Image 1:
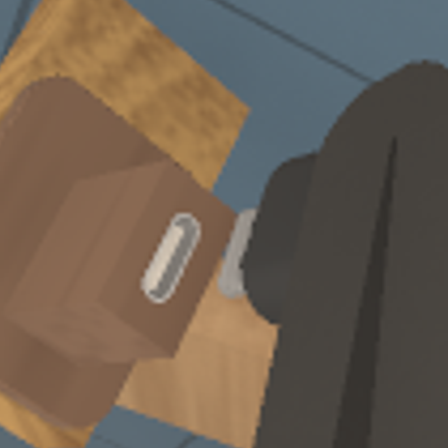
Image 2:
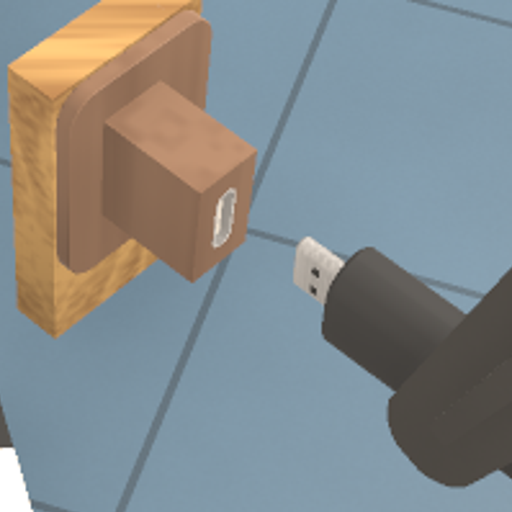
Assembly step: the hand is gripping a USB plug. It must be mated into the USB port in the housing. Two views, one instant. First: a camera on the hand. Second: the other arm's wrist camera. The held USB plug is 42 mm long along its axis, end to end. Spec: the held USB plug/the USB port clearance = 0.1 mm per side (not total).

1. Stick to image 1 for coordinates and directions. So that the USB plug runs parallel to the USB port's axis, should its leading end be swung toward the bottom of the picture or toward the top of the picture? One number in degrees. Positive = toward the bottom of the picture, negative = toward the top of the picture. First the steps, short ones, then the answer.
Leading end at [237, 253]
10 mm back along its center line: [311, 236]
If it were straight, that would be at [312, 242]
The difference has a component of 5.7 px toward the top of the picture
At about 12.0 px/mm, that's 5.7 / 12.0 = 0.5 mm
Its tail end leans asin(0.5 / 10) = 3° that way, so its leading end points toward the bottom of the picture
=> -3
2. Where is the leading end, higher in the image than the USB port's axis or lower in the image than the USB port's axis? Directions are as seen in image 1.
lower
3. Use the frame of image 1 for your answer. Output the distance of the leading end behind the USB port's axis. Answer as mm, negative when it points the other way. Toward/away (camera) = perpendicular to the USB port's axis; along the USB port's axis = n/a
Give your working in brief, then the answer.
Image 1: leading end at [237, 253], USB port at [171, 256]
Image 2: leading end at [299, 258], USB port at [223, 218]
Let g be the gap along the axis, d the offset away from image 1's camera, and s the offset downward in image 1
s ≈ 0.7 mm
In image 1 it looks 5.6 mm out along the axis: 0.59 g + 0.8 d = 5.6
In image 2 it looks 10.1 mm out along the axis: 0.91 g + 0.03 d - 0.42 s = 10.1
Solving: g = 11.5 mm, d = -1.5 mm
=> -1.5
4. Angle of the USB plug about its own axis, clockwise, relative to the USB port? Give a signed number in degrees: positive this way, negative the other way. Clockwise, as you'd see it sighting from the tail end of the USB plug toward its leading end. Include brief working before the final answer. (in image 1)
Across its leading end, its midline runs from [223, 296] to [250, 212]
Matched to the USB port, that would run from [219, 293] to [254, 215]
So it's rolled about 7° anticlockwise
=> -7
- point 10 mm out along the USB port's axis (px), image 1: [238, 245]
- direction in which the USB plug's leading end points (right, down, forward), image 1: [-0.73, 0.24, 0.64]
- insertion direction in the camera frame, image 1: [-0.74, 0.19, 0.65]
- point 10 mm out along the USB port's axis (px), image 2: [284, 264]
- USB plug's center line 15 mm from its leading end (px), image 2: [397, 330]
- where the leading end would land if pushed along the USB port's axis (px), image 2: [229, 206]
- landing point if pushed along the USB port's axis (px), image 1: [159, 266]
